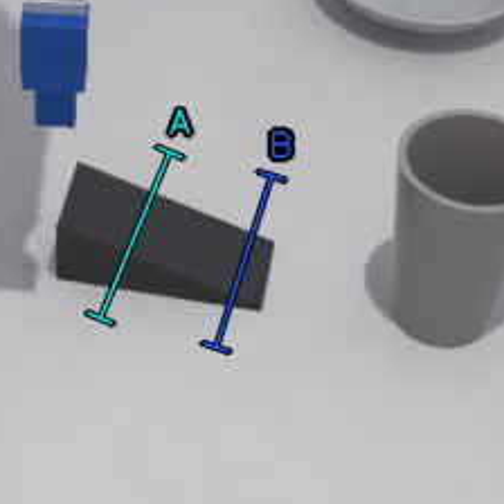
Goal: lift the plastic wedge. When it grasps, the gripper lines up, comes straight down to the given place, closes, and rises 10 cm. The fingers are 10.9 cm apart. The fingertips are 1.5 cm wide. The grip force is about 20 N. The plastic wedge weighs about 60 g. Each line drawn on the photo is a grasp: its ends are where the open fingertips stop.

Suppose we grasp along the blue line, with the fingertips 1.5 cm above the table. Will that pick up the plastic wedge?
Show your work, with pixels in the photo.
Open fingertips: (215, 347) and (271, 175)
Way in: clear.
Between the pads: nothing. They close 0.6 cm short of it.
Answer: No.
